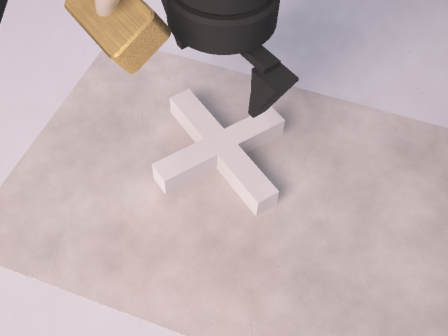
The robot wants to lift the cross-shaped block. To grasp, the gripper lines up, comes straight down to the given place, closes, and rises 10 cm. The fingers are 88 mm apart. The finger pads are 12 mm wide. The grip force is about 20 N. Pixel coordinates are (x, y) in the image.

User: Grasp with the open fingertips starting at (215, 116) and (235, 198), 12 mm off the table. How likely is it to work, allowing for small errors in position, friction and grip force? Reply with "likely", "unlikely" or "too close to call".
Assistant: too close to call
